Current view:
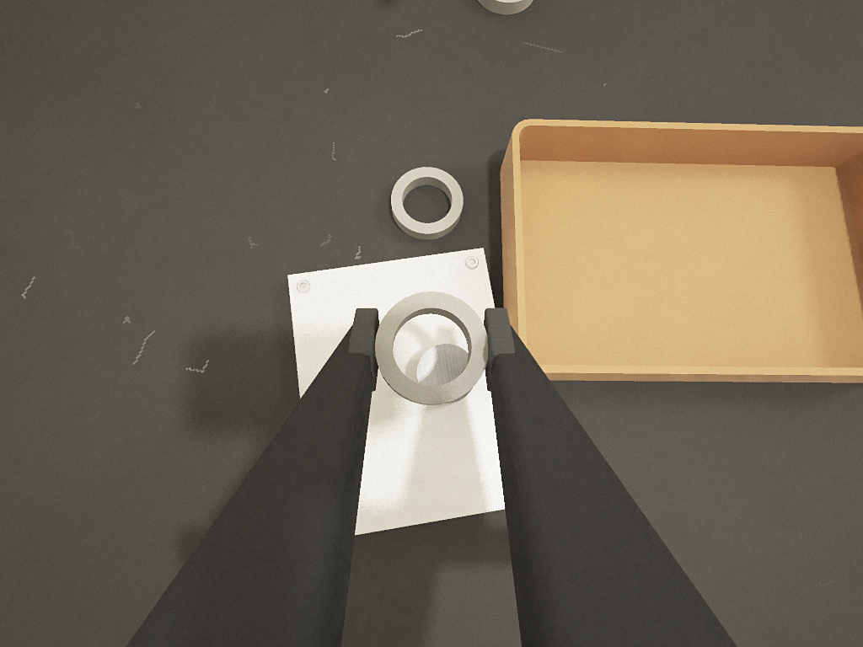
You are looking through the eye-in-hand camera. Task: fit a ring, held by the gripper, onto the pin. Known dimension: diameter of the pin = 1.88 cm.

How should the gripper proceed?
Tilt the ring's top 2° to the left, pivoting on its lower end. Shift the ring 5.8 mm to the right and 2.6 mm toward the bottom of the picture. Then slide it straight on.
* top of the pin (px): [446, 373]
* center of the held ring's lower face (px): [430, 350]
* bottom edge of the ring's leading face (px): [430, 405]
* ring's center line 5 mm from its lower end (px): [431, 347]
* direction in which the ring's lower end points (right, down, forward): [-0.07, 0.21, 0.97]
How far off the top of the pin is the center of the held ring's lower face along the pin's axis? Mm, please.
Can't tell exactly when looking along the axis: roughly 25 to 42 mm. A side view would help.
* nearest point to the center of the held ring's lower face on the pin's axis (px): [453, 360]
